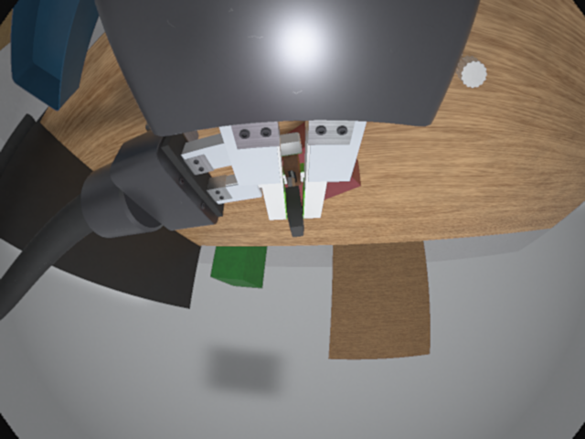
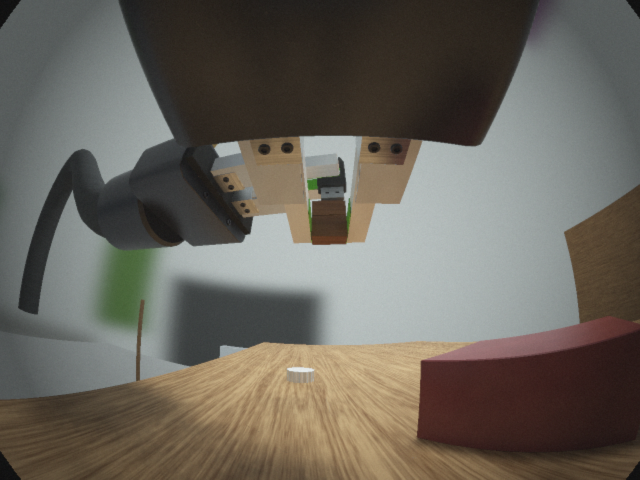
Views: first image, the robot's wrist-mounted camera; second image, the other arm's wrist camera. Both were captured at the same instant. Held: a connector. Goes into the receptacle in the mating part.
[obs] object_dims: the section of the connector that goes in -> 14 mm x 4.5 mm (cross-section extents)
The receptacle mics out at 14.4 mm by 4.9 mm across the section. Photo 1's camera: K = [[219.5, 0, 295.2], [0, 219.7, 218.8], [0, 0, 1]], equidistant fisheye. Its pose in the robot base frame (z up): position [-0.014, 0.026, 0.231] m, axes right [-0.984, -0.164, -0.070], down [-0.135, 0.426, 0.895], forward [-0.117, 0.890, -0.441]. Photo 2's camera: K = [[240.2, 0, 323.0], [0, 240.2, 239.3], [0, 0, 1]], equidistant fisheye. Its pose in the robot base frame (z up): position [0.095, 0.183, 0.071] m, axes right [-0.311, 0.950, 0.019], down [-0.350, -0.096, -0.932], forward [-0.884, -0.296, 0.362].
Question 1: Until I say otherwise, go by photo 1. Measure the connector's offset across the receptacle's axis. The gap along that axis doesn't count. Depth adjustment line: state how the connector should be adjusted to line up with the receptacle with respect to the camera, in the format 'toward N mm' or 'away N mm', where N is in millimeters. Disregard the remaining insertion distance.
toward 2.6 mm
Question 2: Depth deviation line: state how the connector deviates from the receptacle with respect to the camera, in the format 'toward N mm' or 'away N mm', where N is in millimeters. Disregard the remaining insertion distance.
away 2.6 mm
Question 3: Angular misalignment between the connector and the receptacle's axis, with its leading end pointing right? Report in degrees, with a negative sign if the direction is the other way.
-3
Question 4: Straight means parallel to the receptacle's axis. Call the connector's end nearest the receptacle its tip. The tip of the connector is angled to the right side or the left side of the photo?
It is angled to the left side.
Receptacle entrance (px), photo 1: (292, 177)
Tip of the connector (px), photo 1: (291, 183)
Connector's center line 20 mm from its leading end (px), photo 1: (294, 208)
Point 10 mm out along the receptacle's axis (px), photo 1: (293, 189)
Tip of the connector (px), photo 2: (332, 200)
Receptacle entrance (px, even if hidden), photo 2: (328, 205)
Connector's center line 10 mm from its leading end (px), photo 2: (332, 188)
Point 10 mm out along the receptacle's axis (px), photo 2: (328, 192)
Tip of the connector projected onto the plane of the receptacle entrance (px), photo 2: (332, 204)
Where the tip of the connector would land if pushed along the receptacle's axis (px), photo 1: (291, 179)
